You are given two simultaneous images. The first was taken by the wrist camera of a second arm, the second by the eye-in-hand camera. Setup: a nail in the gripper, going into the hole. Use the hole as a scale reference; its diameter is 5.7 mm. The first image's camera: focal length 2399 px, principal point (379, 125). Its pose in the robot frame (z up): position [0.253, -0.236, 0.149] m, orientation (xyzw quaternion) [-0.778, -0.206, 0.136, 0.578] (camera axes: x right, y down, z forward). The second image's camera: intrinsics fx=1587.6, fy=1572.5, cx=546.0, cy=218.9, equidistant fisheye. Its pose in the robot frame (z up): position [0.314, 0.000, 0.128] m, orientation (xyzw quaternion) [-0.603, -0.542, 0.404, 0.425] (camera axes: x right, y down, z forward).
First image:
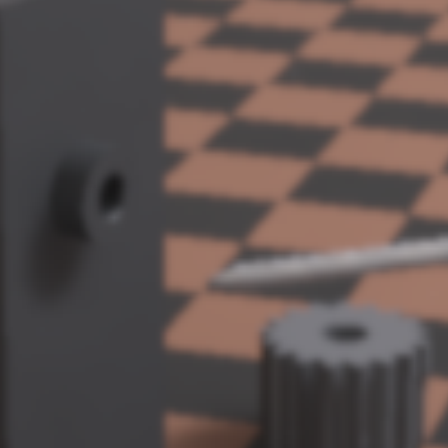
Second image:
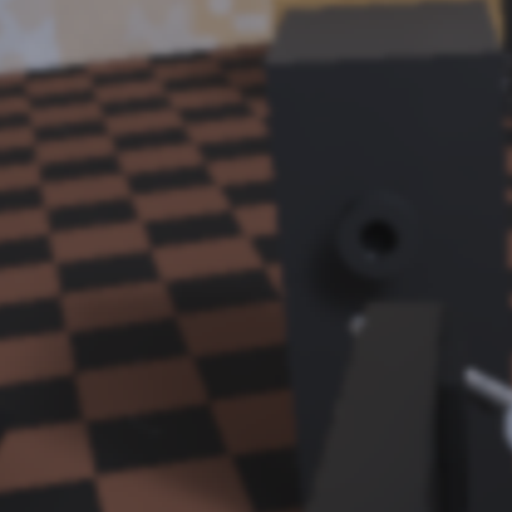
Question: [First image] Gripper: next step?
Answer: Swing the nail's back end 18° toward the bottom of the picture and 9° nearer to the camera, pivoting on its tip. Move the nail 7.5 mm toward the top of the picture. Then slide it straight in.
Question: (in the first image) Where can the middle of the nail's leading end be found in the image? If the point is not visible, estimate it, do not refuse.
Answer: (205, 281)
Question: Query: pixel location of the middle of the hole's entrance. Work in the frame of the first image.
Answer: (112, 196)
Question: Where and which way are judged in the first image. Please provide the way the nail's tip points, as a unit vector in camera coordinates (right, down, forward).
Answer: [-0.95, 0.13, 0.27]
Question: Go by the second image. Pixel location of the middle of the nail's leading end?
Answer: (355, 322)
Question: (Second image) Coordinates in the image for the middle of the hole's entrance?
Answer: (377, 239)
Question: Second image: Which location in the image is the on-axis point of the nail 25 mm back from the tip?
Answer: (399, 347)
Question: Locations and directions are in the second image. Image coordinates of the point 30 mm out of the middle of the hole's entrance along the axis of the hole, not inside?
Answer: (374, 314)
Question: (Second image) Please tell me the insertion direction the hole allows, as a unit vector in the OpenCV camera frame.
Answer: [-0.09, -0.31, 0.95]
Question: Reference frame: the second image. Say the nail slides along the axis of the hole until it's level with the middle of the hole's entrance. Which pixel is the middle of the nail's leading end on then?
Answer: (358, 283)
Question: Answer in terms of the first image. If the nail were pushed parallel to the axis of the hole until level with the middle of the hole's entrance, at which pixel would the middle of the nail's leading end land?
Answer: (96, 256)
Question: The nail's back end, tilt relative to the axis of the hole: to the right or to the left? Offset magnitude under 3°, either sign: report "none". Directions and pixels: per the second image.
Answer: right
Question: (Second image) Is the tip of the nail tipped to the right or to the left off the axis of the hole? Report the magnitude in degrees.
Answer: 13° left
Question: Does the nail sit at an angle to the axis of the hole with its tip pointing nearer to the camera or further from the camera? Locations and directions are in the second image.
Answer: further
